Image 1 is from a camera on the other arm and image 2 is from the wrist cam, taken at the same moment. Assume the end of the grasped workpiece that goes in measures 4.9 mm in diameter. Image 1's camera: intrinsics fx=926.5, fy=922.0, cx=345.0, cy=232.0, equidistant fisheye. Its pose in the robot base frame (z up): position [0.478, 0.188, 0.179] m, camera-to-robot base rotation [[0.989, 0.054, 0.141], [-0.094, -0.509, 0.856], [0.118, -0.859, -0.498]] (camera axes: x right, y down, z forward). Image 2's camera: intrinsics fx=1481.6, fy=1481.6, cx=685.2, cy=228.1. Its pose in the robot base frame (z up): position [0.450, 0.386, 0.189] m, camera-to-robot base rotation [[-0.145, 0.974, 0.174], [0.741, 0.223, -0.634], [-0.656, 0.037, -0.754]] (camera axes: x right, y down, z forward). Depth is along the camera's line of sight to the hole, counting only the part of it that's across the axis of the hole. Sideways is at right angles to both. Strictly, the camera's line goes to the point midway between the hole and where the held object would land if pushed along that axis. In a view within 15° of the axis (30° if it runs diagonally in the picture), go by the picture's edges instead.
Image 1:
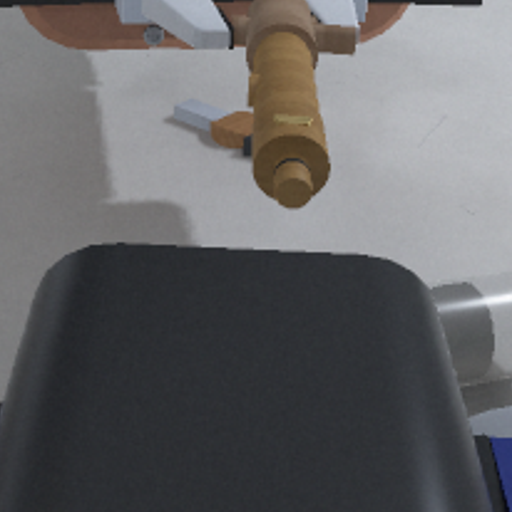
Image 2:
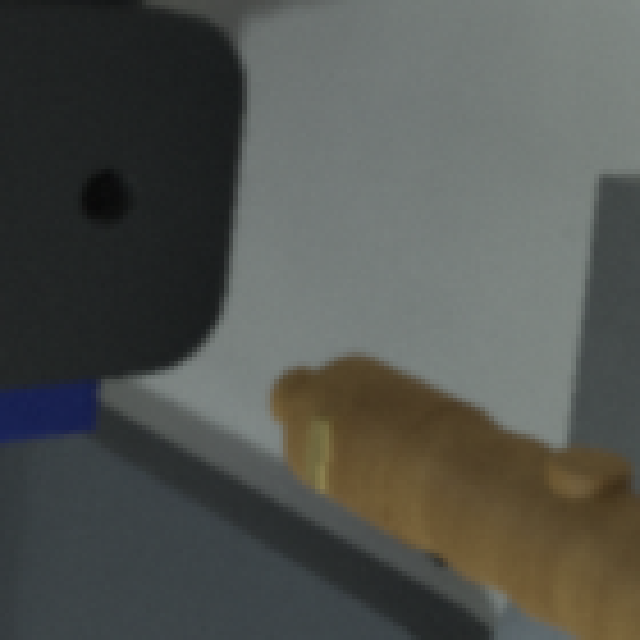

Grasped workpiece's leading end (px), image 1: (293, 193)
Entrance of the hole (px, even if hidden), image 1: (229, 404)
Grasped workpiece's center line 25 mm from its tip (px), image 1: (286, 112)
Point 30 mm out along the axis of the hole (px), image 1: (232, 237)
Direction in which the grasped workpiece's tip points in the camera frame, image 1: [0.09, 0.53, -0.84]
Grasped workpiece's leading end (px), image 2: (295, 395)
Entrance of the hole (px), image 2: (109, 197)
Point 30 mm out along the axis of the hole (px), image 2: (280, 274)
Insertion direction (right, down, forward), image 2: [-0.72, -0.22, 0.65]
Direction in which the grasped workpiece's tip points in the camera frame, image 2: [-0.72, -0.22, 0.65]
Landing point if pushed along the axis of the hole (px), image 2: (77, 277)
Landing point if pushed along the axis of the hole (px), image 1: (310, 388)
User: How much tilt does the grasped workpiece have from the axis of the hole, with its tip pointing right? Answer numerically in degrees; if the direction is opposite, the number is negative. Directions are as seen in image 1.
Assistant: 0
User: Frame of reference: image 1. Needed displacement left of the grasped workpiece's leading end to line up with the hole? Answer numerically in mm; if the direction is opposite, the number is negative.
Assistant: 7.9
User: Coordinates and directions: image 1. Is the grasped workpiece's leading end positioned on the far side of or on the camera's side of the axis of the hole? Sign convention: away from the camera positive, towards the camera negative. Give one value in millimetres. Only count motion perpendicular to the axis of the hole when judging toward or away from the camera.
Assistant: -1.7
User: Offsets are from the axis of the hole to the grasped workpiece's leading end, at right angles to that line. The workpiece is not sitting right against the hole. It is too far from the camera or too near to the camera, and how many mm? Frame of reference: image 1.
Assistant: Too near to the camera, by 1.7 mm.
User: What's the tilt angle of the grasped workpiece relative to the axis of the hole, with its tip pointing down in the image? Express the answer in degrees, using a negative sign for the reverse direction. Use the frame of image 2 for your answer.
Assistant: 0
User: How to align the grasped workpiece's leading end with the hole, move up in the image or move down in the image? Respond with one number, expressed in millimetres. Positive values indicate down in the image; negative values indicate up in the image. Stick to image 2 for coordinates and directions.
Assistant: -8.0
